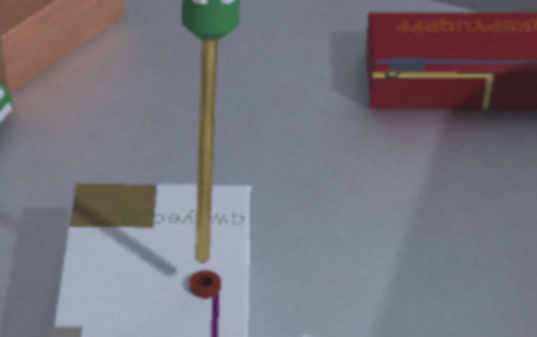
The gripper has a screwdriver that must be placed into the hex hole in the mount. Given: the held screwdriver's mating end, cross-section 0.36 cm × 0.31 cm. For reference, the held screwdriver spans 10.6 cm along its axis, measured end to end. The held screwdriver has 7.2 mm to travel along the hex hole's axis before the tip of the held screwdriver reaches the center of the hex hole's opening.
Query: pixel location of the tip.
(202, 259)
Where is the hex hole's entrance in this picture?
(205, 281)
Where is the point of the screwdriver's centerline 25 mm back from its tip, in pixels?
(205, 168)
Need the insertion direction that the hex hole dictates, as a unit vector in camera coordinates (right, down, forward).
[0.03, 0.71, 0.70]
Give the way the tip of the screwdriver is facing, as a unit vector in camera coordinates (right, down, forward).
[-0.02, 0.83, 0.56]
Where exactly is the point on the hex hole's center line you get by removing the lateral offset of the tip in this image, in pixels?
(204, 259)
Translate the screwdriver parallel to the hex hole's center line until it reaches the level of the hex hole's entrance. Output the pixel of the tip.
(202, 280)
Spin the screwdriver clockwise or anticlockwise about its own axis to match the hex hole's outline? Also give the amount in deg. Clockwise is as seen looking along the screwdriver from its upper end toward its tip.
Unclear from this view: somewhere between 7° clockwise and 35° anticlockwise. I'd look again from closer, or from another side.
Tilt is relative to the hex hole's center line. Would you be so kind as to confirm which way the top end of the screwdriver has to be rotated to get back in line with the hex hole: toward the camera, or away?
Toward
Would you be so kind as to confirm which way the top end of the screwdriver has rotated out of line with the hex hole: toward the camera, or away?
Away
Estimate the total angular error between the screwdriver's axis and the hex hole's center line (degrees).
11°
